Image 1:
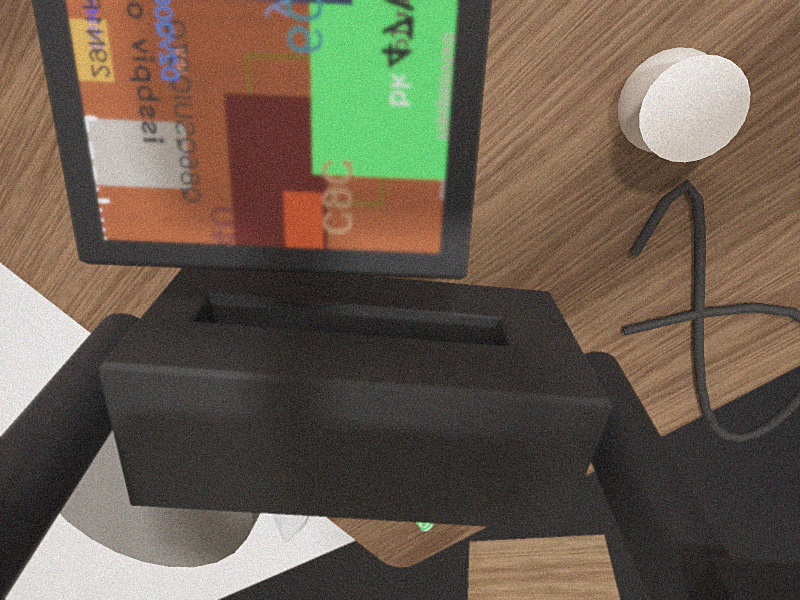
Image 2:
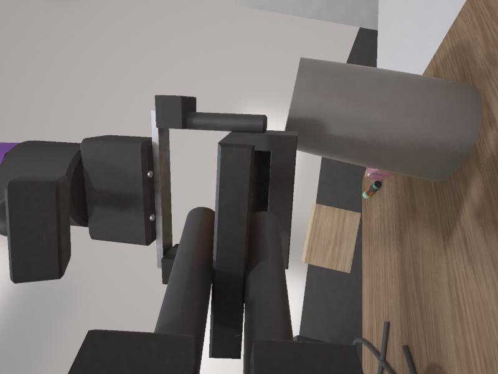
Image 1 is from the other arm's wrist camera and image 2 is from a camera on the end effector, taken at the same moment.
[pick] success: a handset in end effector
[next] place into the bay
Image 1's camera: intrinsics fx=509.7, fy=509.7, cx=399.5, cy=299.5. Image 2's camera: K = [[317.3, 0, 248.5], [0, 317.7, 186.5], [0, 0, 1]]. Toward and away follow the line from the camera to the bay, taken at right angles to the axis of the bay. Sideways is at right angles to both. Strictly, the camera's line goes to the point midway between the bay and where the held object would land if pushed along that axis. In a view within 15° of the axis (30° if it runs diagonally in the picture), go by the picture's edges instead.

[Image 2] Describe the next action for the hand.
Swing the handset's rear end 7 degrees left and 7 degrees away from the camera, pivoting on its leading end. Move the handset 19 mm right and 7 mm away from the camera. Then guide it straight in.
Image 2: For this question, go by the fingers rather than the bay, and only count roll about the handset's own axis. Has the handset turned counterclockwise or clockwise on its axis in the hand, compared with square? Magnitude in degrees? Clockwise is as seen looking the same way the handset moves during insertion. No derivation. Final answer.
Counterclockwise, 1 degree
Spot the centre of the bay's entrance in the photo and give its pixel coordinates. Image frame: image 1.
(355, 318)
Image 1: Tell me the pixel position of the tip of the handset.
(280, 265)
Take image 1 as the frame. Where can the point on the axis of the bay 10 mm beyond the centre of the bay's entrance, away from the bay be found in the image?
(358, 280)
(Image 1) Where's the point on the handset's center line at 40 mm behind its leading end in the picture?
(270, 26)
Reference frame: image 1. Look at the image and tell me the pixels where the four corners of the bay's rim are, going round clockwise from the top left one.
(209, 293), (500, 317), (509, 345), (192, 320)
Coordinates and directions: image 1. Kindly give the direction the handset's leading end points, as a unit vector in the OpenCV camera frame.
[-0.04, 0.94, 0.34]
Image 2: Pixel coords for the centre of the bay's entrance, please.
(259, 200)
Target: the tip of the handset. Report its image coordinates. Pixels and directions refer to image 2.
(235, 186)
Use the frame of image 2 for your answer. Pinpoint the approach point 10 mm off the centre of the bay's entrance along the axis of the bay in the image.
(258, 204)
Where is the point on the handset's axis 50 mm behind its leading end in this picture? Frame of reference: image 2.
(234, 205)
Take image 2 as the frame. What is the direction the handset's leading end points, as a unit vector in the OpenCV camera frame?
[-0.03, -0.20, 0.98]
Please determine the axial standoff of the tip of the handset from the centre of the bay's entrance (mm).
19 mm
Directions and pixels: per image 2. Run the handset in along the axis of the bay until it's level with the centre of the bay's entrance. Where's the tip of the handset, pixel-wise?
(240, 179)
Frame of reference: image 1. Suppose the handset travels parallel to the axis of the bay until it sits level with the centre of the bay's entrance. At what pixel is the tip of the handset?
(281, 349)
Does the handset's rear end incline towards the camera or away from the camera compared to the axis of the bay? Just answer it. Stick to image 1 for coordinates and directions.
Away
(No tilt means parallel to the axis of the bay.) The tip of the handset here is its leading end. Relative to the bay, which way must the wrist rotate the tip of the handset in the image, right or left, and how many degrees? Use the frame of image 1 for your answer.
Left, 2 degrees
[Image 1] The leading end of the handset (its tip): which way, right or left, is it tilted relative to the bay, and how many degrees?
Right, 2°
